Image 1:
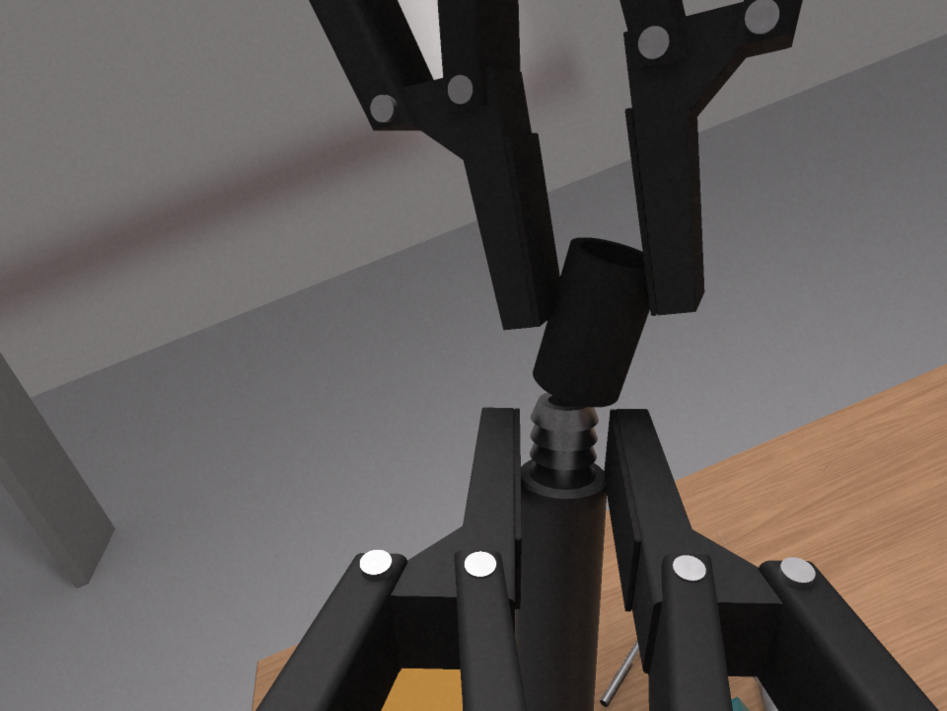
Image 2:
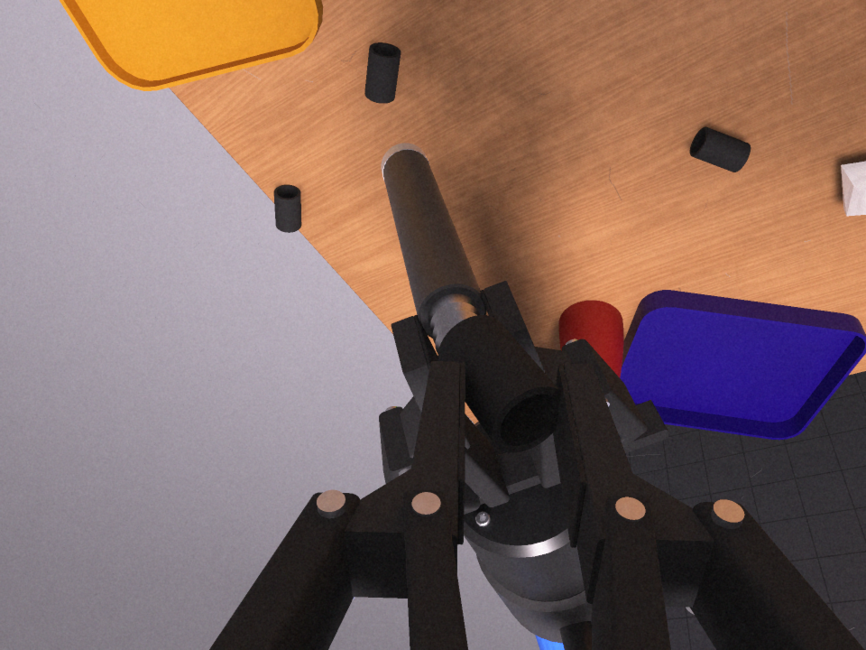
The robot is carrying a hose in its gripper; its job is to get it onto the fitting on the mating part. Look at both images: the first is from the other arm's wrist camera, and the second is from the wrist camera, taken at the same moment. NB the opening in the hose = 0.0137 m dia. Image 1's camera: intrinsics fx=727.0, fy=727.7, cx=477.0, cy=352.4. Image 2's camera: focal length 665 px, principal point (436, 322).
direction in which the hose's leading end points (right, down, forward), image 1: [-0.22, 0.88, 0.41]
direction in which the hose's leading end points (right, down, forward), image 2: [-0.40, -0.54, 0.74]
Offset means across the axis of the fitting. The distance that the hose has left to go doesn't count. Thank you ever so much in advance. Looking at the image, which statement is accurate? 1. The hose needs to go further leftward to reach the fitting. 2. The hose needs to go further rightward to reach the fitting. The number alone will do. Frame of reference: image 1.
1
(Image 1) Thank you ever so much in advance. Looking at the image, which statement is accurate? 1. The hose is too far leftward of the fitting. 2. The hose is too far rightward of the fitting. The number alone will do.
2
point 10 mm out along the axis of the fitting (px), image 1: (567, 351)
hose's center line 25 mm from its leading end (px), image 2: (524, 413)
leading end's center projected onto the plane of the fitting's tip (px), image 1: (574, 395)
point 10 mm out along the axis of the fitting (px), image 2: (473, 377)
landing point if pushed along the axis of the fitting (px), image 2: (469, 340)
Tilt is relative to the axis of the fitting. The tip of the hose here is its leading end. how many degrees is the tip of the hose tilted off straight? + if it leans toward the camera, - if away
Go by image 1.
-5.0°
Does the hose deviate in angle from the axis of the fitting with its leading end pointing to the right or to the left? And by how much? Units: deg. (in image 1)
left, 13.7 degrees
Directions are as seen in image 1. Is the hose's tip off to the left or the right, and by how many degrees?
The left, 13.7°
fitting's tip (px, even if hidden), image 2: (464, 351)
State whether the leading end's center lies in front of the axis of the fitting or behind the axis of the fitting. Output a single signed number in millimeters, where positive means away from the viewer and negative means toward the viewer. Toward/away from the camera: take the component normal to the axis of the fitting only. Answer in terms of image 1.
2.8
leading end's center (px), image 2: (471, 345)
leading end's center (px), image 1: (575, 384)
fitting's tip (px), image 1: (565, 400)
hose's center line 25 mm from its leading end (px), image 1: (613, 265)
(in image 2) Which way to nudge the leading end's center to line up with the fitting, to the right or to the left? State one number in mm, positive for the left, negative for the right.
1.9
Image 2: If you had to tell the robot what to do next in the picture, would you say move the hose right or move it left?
I'd say move it left.
